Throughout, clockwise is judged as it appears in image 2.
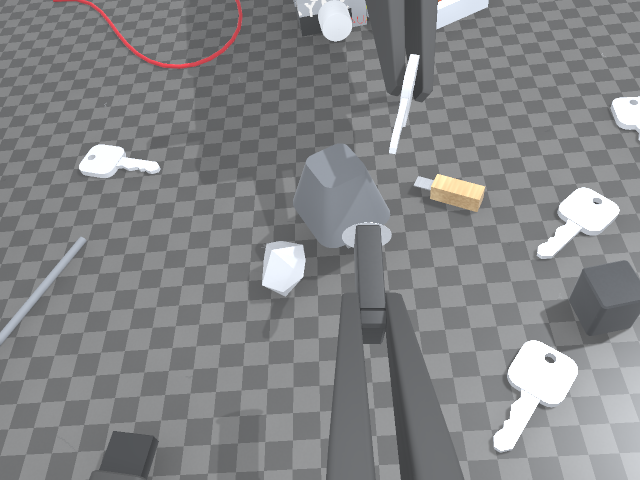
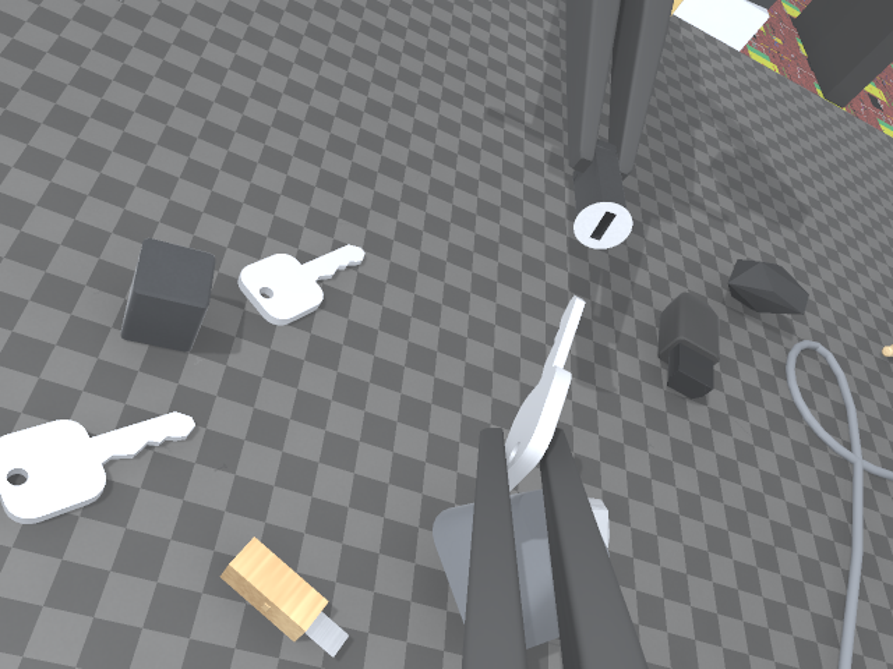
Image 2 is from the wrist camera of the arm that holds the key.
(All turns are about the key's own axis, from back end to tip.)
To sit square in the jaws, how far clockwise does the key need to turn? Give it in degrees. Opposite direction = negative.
-19
